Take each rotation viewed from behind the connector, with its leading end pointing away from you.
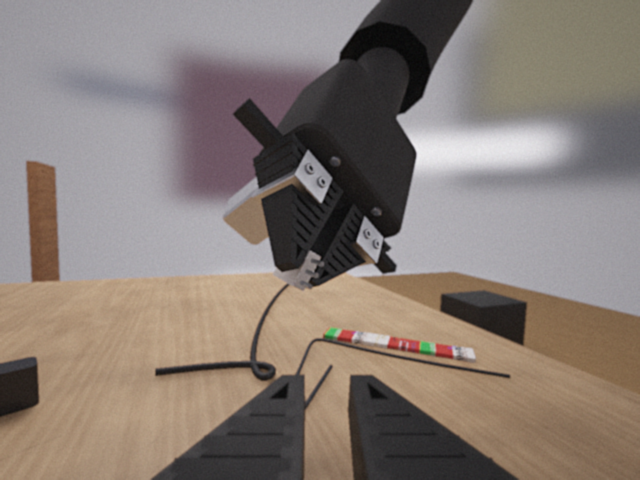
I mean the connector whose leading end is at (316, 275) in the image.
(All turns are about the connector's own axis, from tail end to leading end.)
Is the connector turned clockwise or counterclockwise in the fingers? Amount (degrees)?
12 degrees clockwise
